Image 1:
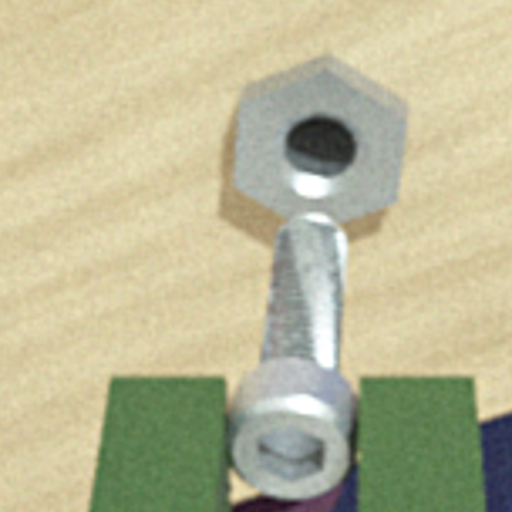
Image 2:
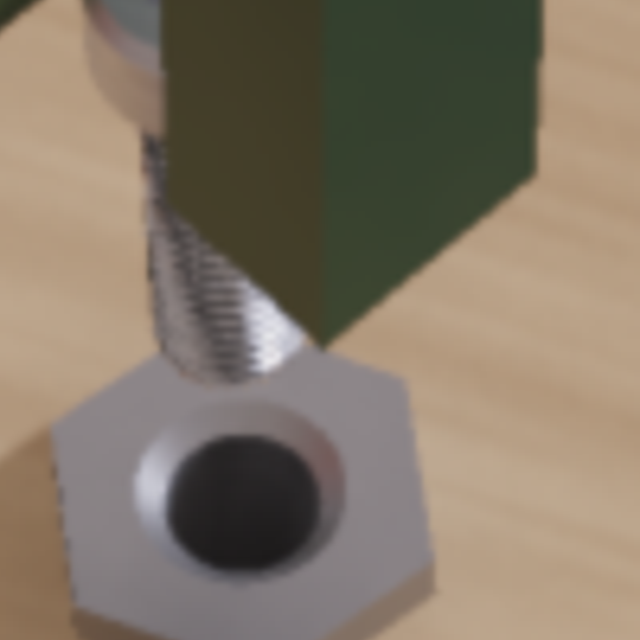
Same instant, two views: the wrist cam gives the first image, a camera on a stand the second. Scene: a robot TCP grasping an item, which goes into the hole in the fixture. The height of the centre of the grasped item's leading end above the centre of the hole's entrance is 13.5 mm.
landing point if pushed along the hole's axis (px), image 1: [320, 155]
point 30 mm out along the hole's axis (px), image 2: [218, 99]
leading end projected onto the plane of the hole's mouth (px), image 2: [239, 493]
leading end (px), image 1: [311, 243]
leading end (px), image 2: [229, 325]
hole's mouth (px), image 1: [319, 154]
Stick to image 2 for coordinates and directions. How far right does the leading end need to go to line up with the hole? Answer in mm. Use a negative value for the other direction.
0
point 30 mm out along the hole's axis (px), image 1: [298, 368]
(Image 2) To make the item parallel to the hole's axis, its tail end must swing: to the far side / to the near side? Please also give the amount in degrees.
0 deg
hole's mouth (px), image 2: [241, 491]
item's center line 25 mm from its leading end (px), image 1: [291, 444]
